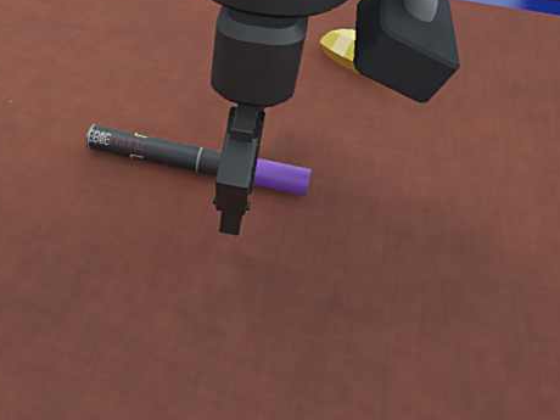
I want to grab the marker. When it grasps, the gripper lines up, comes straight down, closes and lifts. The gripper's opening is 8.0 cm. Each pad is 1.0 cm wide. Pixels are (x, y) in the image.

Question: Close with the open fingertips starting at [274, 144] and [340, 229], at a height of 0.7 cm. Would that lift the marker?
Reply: No
